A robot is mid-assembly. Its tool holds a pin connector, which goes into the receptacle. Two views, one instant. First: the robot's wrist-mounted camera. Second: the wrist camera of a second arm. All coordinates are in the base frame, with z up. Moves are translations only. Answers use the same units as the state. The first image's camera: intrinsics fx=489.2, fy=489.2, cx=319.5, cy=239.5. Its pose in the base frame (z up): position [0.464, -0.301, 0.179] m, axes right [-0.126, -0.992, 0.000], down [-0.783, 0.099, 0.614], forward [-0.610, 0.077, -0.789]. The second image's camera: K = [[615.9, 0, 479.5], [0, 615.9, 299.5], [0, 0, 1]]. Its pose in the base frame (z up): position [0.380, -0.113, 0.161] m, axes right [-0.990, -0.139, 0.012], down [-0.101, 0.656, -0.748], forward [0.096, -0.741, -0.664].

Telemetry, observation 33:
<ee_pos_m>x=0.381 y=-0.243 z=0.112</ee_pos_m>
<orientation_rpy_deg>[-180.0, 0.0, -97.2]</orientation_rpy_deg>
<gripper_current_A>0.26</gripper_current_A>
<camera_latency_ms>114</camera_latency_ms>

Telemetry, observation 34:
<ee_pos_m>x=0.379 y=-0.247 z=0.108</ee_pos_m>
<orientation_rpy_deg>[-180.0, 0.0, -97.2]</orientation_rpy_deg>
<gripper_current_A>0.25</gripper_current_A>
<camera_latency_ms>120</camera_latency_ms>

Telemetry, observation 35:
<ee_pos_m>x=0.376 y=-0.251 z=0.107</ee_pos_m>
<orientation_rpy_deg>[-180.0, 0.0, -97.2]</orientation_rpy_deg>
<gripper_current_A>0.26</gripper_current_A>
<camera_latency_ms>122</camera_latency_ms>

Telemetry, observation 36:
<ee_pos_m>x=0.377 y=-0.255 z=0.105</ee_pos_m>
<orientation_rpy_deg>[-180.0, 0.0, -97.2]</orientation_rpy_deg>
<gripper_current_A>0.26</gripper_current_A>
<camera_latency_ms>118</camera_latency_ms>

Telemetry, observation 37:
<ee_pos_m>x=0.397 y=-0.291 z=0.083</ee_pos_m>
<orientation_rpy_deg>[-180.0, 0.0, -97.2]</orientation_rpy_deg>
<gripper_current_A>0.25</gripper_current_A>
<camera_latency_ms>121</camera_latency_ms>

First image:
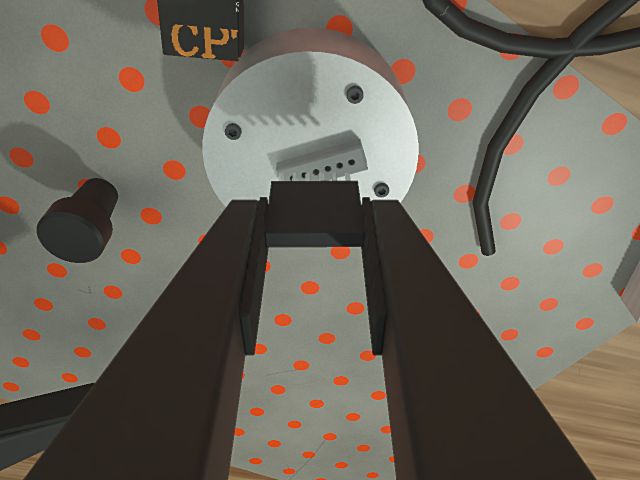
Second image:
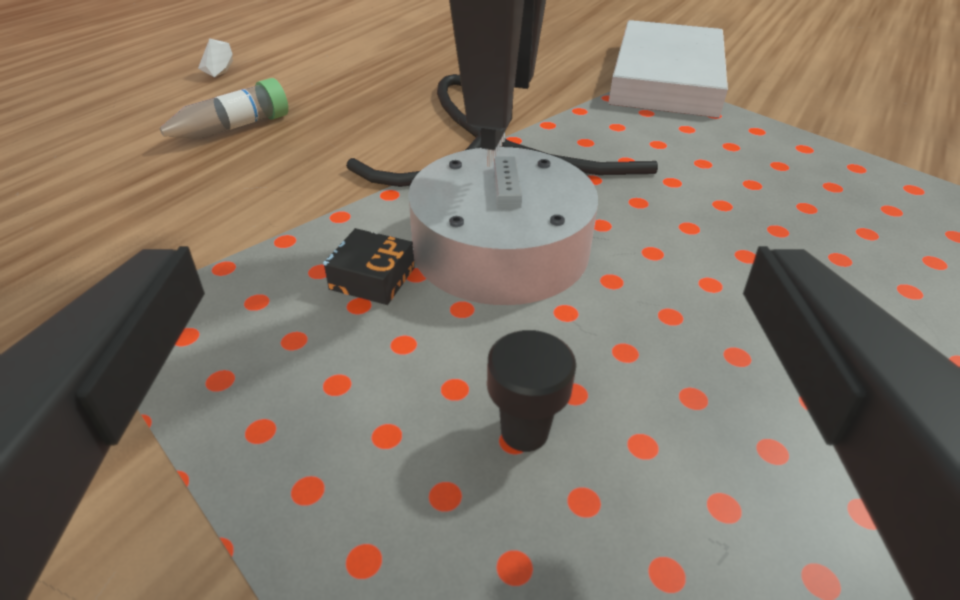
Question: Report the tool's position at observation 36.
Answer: x=0.377 y=-0.255 z=0.105
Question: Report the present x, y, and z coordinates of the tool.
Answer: x=0.397 y=-0.291 z=0.083
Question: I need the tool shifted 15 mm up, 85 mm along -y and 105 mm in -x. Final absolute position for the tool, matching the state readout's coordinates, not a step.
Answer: x=0.292 y=-0.376 z=0.098
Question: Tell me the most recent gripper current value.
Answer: 0.25 A
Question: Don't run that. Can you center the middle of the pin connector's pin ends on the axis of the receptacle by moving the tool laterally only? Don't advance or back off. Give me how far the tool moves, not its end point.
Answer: x=-0.004 y=-0.002 z=0.000
